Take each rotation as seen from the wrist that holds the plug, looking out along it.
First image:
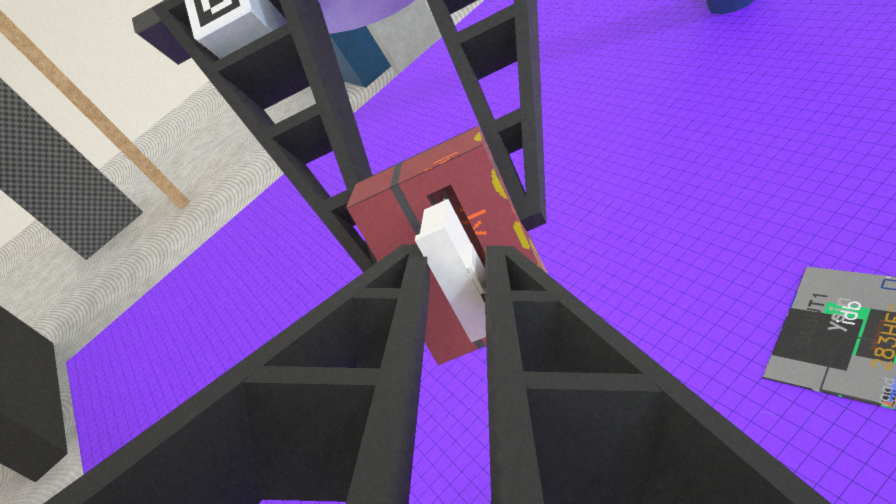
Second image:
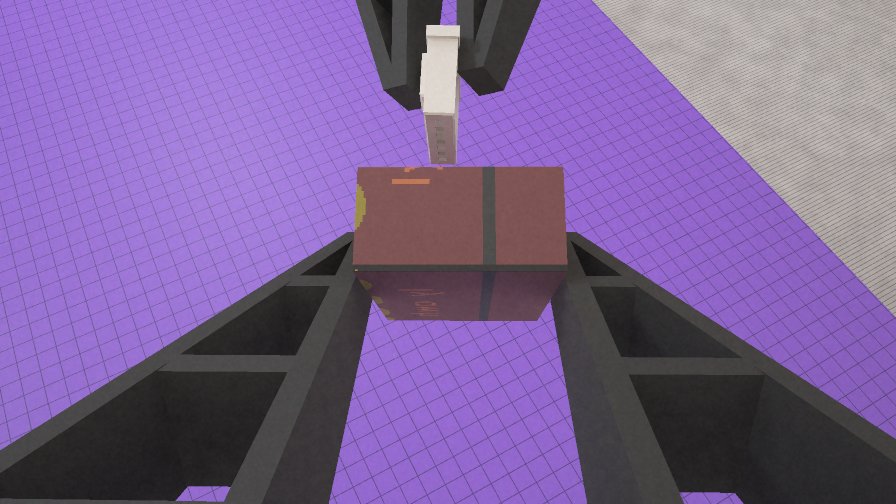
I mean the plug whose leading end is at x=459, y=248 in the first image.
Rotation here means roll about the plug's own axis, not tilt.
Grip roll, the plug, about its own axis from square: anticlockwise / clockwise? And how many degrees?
26 degrees anticlockwise
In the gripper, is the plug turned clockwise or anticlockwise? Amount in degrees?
26 degrees anticlockwise
